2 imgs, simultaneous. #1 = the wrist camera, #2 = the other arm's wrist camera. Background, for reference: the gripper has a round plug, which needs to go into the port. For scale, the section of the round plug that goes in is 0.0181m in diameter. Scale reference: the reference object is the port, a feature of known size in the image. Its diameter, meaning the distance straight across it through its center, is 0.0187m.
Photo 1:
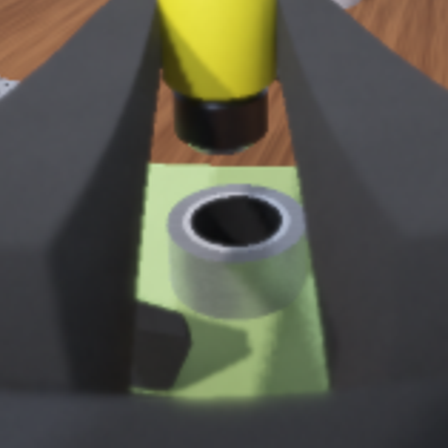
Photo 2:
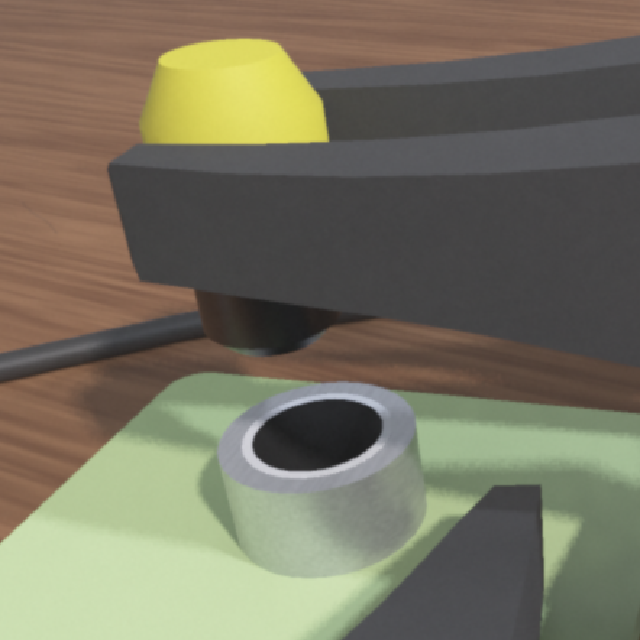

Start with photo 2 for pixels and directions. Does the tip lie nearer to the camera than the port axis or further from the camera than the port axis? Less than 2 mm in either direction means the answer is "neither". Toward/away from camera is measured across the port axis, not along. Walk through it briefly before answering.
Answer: Photo 2: tip at [277, 333], port at [318, 433]
Photo 1: tip at [221, 139], port at [236, 220]
Let g be the gap along the axis, d the offset away from photo 2's camera, and s the offset to the right in photo 2
s ≈ -2.8 mm
In photo 2 it looks 14.4 mm out along the axis: 0.84 g + 0.54 d + 0.01 s = 14.4
In photo 1 it looks -2.5 mm across the axis (right is positive): 0.89 d + 0.46 s = -2.5
Solving: g = 18.1 mm, d = -1.4 mm
Answer: neither
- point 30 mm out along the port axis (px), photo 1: [233, 88]
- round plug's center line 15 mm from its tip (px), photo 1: [219, 69]
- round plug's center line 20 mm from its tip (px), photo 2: [249, 194]
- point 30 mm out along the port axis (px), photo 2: [282, 245]
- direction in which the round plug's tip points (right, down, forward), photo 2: [0.03, 0.87, 0.49]
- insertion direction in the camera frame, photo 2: [0.03, 0.87, 0.49]
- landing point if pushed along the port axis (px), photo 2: [299, 442]
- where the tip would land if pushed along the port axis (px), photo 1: [223, 215]
